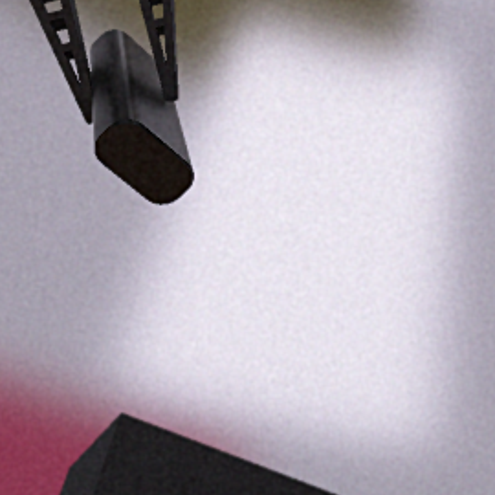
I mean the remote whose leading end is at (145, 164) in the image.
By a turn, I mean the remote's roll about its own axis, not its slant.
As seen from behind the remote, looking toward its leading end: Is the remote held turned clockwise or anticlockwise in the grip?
clockwise
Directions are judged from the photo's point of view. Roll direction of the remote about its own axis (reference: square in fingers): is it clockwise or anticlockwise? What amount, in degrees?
anticlockwise, 28 degrees
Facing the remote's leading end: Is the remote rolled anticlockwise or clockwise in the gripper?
anticlockwise
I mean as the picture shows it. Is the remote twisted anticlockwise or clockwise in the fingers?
anticlockwise
